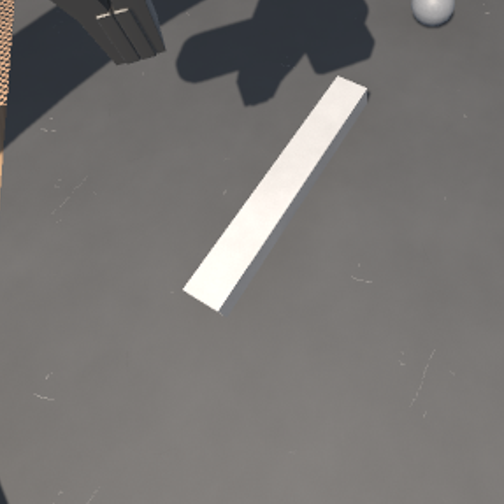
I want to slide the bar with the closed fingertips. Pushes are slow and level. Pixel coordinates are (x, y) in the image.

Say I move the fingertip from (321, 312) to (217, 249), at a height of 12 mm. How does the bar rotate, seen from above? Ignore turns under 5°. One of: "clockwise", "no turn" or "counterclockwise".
clockwise

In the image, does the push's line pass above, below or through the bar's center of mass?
Below it

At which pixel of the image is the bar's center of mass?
(288, 182)
